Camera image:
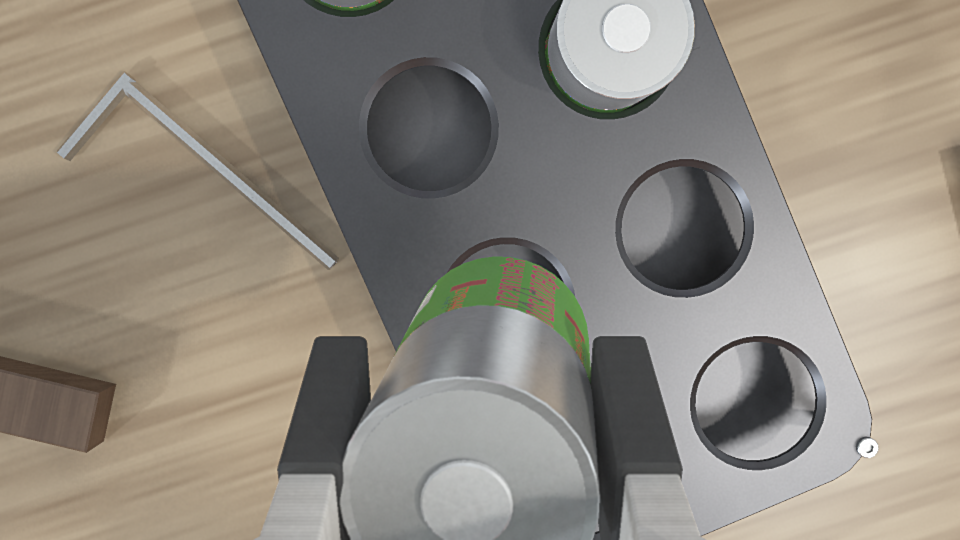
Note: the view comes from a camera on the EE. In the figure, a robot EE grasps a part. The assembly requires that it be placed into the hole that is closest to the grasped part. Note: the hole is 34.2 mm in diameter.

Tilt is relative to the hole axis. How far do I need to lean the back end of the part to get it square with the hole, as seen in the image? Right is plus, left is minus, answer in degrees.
5°
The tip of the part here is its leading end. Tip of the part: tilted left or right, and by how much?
Right by 5°
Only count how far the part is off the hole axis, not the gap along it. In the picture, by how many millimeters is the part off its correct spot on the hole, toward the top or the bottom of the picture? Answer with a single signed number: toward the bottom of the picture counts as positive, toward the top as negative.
-3.6 mm
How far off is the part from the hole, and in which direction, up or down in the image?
3.6 mm up
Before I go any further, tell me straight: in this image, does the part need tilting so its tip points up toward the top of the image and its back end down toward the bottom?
No
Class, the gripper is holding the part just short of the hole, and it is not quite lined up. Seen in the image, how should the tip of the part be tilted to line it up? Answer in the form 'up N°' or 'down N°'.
down 10°
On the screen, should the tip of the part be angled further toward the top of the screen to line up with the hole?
No
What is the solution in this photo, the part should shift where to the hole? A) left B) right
B
